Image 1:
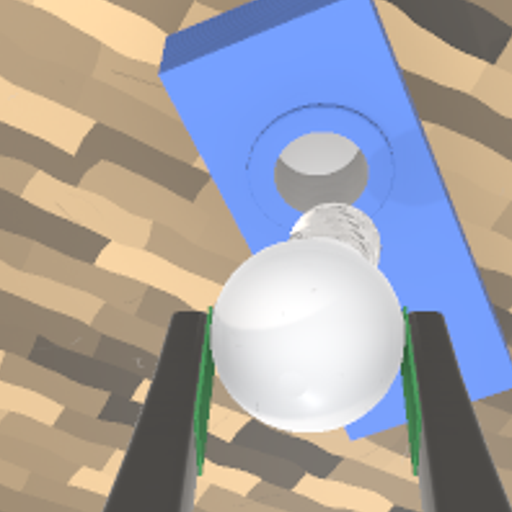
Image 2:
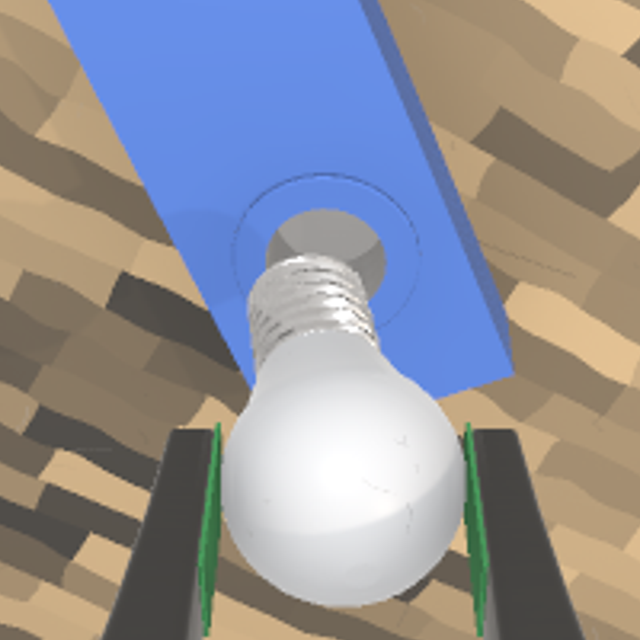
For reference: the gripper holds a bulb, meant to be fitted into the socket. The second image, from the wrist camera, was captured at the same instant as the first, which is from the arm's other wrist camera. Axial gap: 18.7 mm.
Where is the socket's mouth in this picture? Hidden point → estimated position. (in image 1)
(321, 174)
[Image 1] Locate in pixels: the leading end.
(336, 243)
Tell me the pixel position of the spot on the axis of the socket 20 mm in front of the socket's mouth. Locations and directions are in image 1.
(326, 227)
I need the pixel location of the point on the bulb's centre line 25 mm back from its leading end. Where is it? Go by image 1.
(317, 304)
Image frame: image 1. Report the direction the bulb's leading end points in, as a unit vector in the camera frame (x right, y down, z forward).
[0.15, -0.42, 0.90]
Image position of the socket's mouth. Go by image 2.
(325, 263)
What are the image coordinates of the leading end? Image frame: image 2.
(305, 300)
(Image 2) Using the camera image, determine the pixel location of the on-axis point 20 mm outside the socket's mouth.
(319, 331)
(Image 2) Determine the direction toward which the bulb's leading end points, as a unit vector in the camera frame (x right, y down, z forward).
[-0.15, -0.66, 0.74]
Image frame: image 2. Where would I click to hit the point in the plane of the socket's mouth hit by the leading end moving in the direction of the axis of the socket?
(312, 238)
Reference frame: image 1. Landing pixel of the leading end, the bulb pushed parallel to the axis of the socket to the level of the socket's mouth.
(330, 193)
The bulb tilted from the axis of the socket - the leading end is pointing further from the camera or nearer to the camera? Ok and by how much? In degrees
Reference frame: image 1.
Further, 9 degrees
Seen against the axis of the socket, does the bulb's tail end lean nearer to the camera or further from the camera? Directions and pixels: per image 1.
Nearer
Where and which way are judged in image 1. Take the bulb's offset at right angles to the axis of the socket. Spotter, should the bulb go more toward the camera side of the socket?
Yes
